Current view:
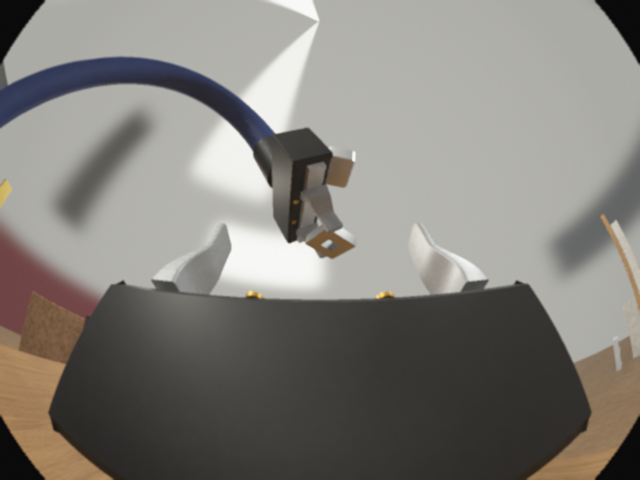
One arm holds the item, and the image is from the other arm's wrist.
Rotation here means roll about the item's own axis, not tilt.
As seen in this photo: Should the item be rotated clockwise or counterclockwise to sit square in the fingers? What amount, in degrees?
Counterclockwise, 28 deg

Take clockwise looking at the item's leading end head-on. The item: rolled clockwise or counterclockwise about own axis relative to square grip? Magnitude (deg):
Clockwise, 28 deg
